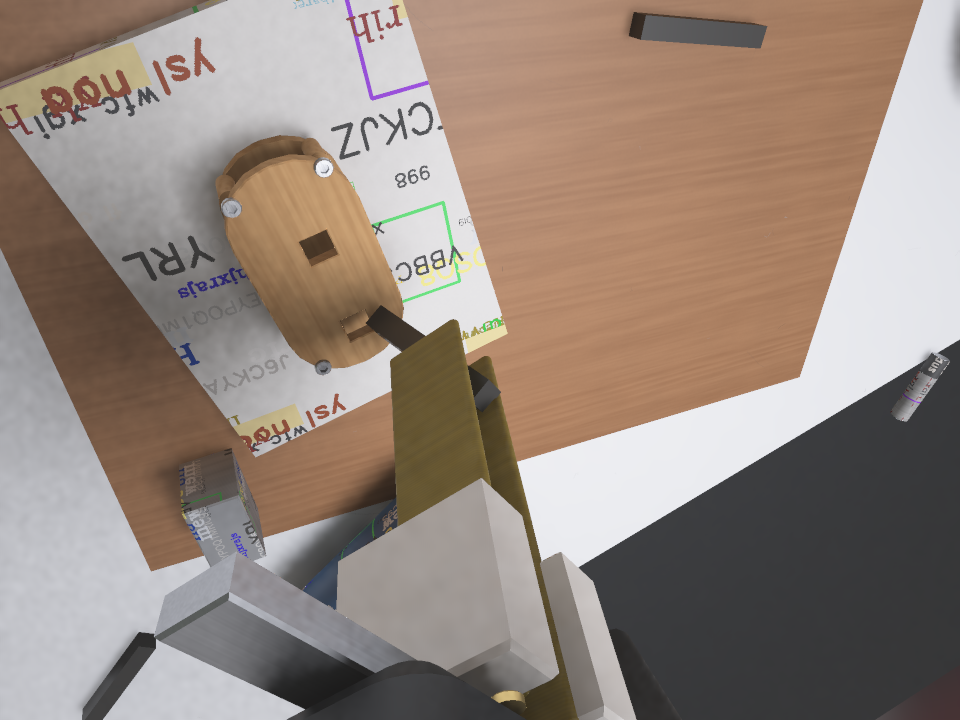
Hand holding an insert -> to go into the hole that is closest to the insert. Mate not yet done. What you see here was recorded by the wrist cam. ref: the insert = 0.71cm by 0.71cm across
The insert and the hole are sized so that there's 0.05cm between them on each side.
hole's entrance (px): (357, 326)
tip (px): (379, 320)
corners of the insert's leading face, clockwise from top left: (380, 304), (394, 317), (379, 335), (365, 323)
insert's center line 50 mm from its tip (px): (486, 396)
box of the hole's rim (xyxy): [340, 310, 374, 342]
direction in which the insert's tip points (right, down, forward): [-0.63, -0.42, 0.65]
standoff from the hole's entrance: 1.6 mm
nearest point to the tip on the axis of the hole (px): (358, 328)
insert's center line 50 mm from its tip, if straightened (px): (434, 420)
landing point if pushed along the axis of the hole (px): (378, 317)
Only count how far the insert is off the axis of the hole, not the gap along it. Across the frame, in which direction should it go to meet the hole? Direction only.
left
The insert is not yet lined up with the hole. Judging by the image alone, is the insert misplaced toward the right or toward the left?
Toward the right
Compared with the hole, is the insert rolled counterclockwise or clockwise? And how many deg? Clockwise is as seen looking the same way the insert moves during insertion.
counterclockwise, 18°
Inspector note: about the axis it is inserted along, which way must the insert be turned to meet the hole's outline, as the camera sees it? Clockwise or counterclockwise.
clockwise
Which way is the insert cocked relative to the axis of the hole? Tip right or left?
left
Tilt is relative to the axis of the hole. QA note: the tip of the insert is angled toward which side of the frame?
Left
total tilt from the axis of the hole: 17°
